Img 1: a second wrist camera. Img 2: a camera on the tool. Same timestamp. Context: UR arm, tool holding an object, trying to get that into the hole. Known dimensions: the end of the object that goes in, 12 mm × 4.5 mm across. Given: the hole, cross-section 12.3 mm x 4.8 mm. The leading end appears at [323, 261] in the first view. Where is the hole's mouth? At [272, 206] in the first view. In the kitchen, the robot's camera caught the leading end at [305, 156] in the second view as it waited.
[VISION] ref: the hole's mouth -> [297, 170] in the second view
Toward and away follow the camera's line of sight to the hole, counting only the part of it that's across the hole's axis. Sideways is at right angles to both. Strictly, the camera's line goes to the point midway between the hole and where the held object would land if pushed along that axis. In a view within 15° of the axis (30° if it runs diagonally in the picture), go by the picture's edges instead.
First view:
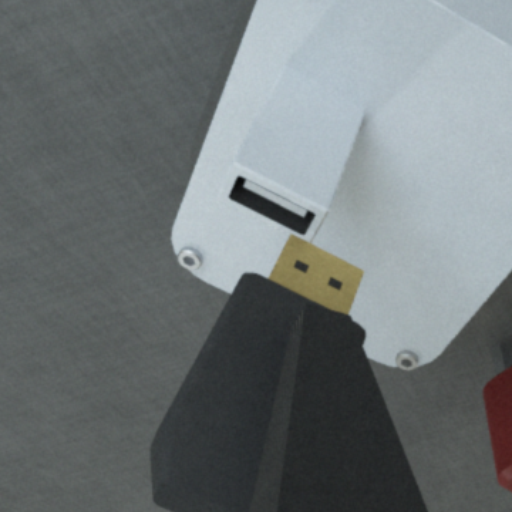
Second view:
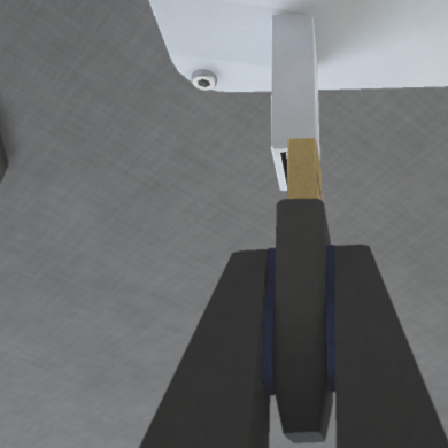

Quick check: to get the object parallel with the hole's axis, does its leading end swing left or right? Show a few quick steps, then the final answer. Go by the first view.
Leading end at [323, 261]
30 mm back along its center line: [258, 409]
If it were straight, that would be at [268, 417]
The difference has a component of 12.3 px left
At about 8.32 px/mm, that's 12.3 / 8.32 = 1.5 mm
Its back end leans asin(1.5 / 30) = 3° that way, so its leading end points right
Answer: Left

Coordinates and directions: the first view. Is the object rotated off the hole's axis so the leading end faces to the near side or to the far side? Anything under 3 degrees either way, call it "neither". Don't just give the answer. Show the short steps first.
If it were straight, the object would be seen about 42° from end-on
It's seen about 40° from end-on
Its back end leans 42 - 40 = 2° to the near side, so its leading end points to the far side
Answer: neither

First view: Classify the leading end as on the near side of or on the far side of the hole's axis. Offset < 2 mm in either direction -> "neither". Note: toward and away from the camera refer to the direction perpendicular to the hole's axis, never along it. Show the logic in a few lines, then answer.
The first view: leading end at [323, 261], hole at [272, 206]
The second view: leading end at [305, 156], hole at [297, 170]
Let g be the gap along the axis, d the offset away from the first view's camera, and s the offset to the right in the first view
s ≈ 9.8 mm
In the first view it looks 4.1 mm out along the axis: 0.64 g + 0.77 d - 0.05 s = 4.1
In the second view it looks -2.3 mm out along the axis: 0.85 g - 0.09 d - 0.52 s = -2.3
Solving: g = 3.6 mm, d = 3.0 mm
Answer: Far side

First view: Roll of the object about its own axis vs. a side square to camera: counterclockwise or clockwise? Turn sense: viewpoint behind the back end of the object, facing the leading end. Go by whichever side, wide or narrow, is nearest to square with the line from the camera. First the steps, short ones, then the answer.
Across its leading end, its midline runs from [286, 242] to [359, 280]
Square to the camera, that would run from [285, 244] to [360, 278]
So it's rolled about 4° clockwise
Answer: Clockwise
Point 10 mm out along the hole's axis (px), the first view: [252, 248]
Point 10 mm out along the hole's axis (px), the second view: [297, 219]
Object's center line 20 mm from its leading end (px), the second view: [305, 269]
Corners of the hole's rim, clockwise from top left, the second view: [280, 152], [308, 151], [312, 187], [287, 187]
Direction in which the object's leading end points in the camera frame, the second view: [-0.04, -0.93, 0.35]
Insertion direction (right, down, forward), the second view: [-0.06, -0.91, 0.40]
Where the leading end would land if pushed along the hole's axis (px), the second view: [305, 138]
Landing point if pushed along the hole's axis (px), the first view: [328, 246]
